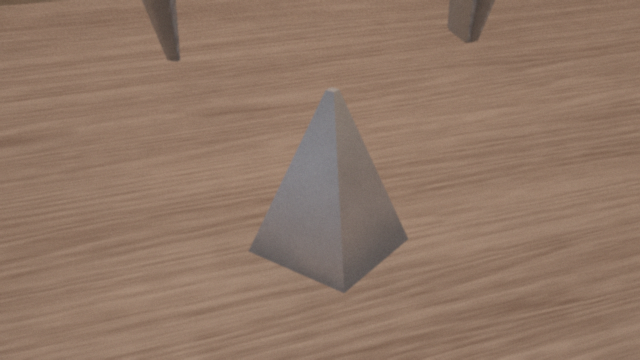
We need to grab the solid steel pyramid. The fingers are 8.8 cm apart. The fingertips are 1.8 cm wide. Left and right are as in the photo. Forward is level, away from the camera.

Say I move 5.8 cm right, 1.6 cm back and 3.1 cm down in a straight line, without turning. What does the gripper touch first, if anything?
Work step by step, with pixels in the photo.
Path of the gripper's tip: (323, 44) to (510, 157)
Height above the table: 6.3 cm to 3.3 cm
After 4.6 cm, a finger hits the solid steel pyramid at (307, 127).
Answer: The solid steel pyramid
